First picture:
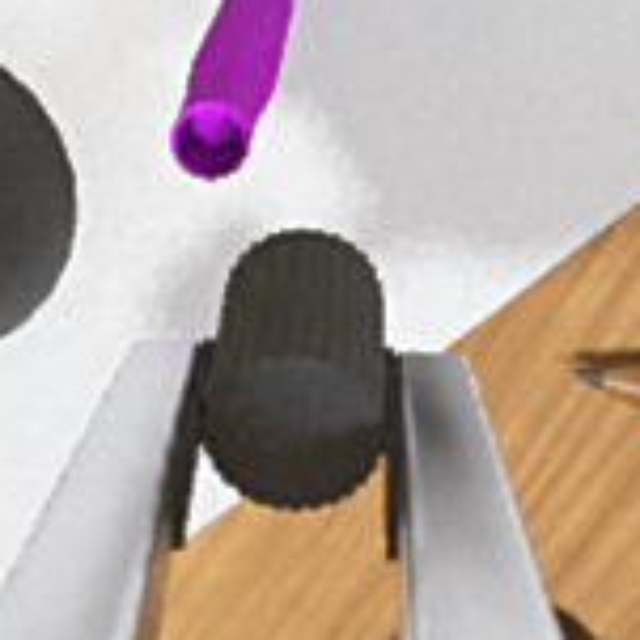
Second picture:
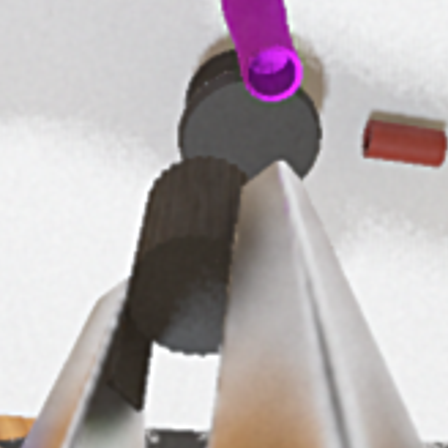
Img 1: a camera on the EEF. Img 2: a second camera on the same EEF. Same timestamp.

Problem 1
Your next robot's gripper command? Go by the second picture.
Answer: Tilt the held lid's tail end 3° right and 6° farther from the camera, pivoting on its leading end. Move the held lid 15 mm right and 2 mm closer to the camera. Then guide it straight on.
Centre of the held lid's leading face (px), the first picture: (304, 299)
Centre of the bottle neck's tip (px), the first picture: (209, 141)
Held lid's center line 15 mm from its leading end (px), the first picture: (298, 368)
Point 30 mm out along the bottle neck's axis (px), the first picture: (187, 207)
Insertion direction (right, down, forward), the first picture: [-0.02, -0.32, 0.95]
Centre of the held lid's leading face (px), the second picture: (203, 210)
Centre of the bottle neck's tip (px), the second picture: (272, 73)
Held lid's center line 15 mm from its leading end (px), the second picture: (199, 253)
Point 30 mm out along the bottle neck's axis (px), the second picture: (291, 142)
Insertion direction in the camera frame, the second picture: [-0.08, -0.48, 0.87]
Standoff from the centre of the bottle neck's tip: 43 mm
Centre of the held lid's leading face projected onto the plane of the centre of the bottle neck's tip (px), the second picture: (194, 98)
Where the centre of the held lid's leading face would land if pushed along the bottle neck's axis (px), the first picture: (313, 188)

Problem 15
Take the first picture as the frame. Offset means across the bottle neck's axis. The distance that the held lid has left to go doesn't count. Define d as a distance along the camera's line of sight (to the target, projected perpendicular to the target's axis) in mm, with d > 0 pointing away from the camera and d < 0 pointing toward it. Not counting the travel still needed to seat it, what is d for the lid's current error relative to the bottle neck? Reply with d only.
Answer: 3

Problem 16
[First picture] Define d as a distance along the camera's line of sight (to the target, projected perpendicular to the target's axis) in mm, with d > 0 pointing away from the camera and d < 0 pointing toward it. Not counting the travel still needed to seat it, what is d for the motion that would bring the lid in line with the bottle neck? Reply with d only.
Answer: -3

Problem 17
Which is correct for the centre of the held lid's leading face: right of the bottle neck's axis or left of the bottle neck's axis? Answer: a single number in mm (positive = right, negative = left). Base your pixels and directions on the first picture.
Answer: 15

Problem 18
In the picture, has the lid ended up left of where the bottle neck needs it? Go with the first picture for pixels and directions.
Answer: No
